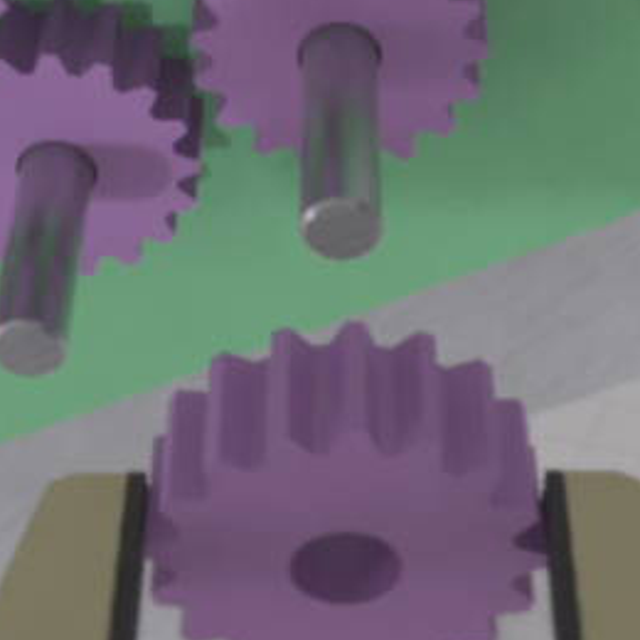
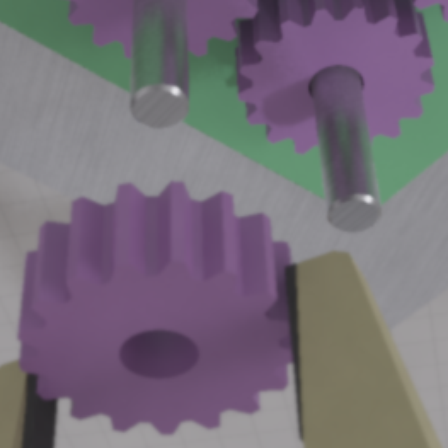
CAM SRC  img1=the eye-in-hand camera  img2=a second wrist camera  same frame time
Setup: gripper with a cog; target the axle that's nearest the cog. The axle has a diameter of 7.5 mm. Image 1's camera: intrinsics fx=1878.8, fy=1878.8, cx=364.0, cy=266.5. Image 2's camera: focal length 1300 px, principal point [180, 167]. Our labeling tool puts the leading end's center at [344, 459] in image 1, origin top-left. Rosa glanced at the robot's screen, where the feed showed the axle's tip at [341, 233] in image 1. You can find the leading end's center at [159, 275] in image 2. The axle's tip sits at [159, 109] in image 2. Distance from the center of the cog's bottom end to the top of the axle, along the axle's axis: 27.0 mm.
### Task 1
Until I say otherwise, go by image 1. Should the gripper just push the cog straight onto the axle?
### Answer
Yes. It's lined up and straight, so guide it straight on.
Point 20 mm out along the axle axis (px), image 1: [343, 395]
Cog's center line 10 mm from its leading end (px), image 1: [345, 559]
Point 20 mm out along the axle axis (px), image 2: [159, 227]
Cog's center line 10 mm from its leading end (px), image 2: [159, 347]
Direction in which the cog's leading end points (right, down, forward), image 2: [-0.01, -0.70, 0.71]
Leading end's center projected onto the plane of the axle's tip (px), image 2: [160, 110]
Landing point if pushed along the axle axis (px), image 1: [341, 231]
